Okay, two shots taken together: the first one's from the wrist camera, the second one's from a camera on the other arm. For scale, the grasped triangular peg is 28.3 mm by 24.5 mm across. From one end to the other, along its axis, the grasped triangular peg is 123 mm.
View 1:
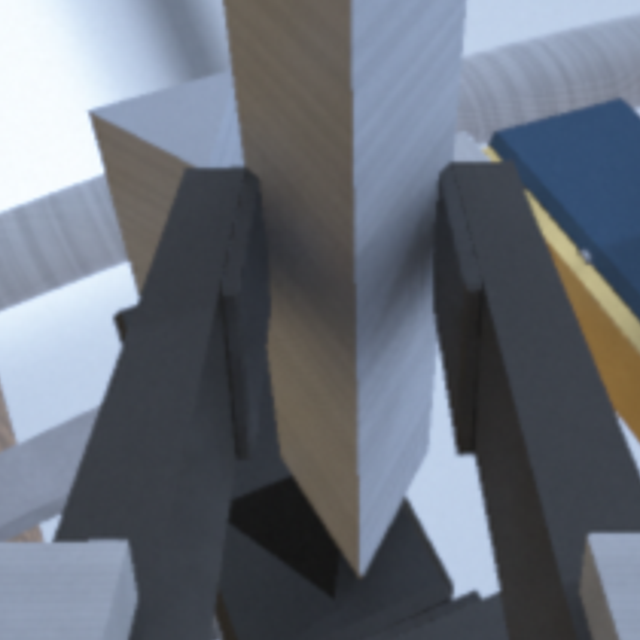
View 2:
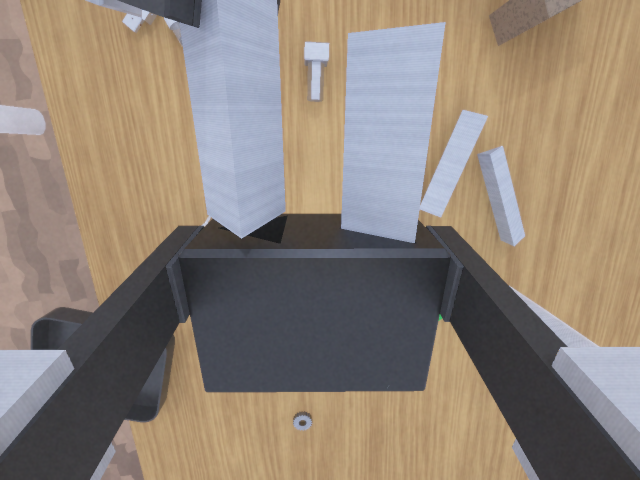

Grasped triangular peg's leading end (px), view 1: [356, 492]
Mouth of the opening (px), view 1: [298, 516]
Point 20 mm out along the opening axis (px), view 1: [292, 462]
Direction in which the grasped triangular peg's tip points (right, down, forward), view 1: [0.03, 0.70, 0.71]
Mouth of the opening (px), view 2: [262, 228]
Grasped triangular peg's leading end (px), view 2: [245, 220]
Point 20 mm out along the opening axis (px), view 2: [258, 176]
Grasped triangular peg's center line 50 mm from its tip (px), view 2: [229, 52]
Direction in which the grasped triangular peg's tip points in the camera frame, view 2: [-0.01, 0.92, 0.40]
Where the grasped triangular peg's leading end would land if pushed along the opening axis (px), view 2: [247, 238]
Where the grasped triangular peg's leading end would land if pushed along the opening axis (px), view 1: [356, 510]
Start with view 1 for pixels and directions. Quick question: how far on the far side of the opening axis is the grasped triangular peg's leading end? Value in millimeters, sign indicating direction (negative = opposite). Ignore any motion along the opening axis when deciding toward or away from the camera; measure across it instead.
+0.4
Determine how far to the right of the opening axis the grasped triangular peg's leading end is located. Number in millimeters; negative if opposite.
+11.3
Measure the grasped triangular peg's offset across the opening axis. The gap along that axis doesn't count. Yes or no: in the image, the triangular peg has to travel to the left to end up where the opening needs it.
Yes
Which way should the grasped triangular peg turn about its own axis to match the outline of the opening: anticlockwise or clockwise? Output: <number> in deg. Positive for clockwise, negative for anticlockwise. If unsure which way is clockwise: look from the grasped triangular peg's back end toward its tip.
-22.3
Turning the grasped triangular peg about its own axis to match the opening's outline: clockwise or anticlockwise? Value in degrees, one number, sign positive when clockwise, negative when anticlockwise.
-22.3
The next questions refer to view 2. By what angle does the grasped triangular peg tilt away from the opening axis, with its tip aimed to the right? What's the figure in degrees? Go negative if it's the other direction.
0.0
